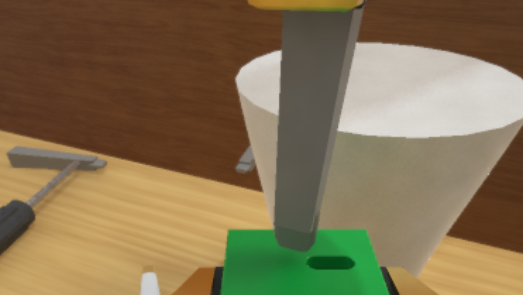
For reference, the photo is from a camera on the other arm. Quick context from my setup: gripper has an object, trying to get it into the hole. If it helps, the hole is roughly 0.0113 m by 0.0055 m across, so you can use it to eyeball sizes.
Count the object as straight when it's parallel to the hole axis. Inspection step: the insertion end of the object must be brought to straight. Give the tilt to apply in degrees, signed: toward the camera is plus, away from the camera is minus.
2°
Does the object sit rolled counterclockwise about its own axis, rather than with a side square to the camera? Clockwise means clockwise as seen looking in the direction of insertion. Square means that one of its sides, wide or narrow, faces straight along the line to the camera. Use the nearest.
No
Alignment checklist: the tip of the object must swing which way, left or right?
right
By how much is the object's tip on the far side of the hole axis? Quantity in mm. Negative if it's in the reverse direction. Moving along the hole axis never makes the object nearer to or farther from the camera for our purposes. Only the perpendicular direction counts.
+1.2
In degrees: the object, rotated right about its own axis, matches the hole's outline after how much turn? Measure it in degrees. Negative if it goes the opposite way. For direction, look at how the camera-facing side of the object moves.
+20
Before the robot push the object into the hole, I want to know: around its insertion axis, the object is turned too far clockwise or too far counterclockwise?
Too far clockwise
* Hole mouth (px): x=330, y=262
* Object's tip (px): x=293, y=246
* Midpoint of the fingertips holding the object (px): x=323, y=2
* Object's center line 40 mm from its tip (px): x=318, y=56
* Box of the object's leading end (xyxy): [278, 239, 308, 252]
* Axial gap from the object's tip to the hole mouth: 2.8 mm
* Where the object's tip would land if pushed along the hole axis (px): x=292, y=255
